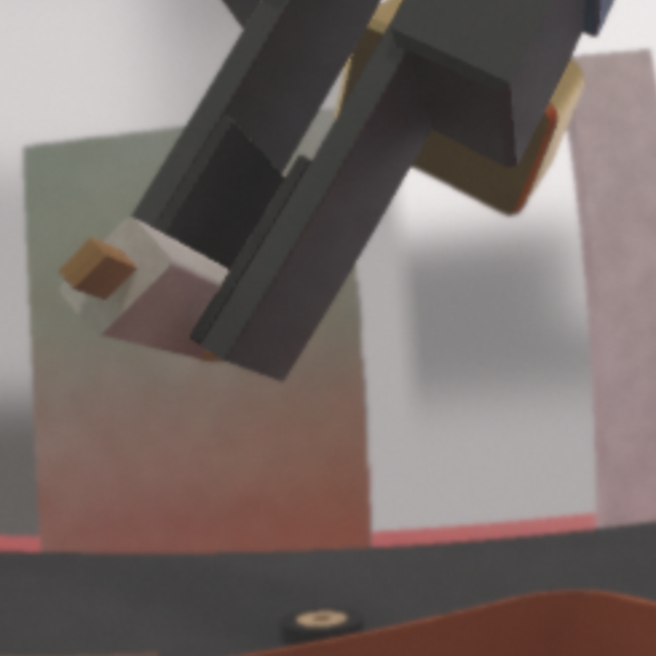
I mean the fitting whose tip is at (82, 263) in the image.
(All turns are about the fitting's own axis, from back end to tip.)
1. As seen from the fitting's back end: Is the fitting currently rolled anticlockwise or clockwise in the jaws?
Anticlockwise

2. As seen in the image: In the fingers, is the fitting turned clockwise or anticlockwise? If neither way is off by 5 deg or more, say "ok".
Clockwise
